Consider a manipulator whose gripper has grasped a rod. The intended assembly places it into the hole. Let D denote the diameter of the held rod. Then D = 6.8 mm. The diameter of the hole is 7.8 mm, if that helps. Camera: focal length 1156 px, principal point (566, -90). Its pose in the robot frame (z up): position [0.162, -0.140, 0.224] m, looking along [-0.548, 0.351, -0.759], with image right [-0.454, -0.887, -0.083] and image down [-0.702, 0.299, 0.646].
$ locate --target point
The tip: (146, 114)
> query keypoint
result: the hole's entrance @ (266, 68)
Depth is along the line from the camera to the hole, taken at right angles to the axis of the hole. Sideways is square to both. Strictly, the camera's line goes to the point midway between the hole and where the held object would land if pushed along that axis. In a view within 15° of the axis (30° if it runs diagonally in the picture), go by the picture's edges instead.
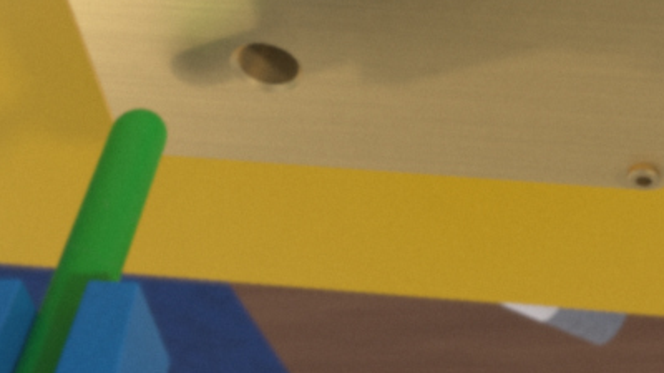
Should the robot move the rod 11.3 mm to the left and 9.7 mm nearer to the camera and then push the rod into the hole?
Not yet. That move goes the wrong way. Swing the rod's tail end 4° to the left, pivoting on its tip. Shift the rod 11.3 mm to the right and 9.7 mm nearer to the camera. Then guide it straight in.
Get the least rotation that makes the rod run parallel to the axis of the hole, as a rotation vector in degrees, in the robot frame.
[-4, 2, 0]
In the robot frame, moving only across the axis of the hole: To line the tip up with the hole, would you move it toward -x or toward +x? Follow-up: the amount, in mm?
3.1 mm -x
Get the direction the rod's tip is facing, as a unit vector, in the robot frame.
[0.04, 0.06, -1.00]
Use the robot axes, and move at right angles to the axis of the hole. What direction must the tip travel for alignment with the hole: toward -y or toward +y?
-y
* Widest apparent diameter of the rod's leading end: 26 px
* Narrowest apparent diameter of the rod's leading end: 15 px
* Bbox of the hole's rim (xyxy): [235, 47, 297, 88]
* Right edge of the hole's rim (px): (296, 79)
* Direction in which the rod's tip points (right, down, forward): [0.01, -0.65, 0.76]
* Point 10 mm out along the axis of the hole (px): (243, 131)
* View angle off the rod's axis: 54°
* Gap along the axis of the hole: 5.4 mm
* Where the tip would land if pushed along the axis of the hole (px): (161, 81)
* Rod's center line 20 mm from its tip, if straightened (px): (81, 255)
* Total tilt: 4°
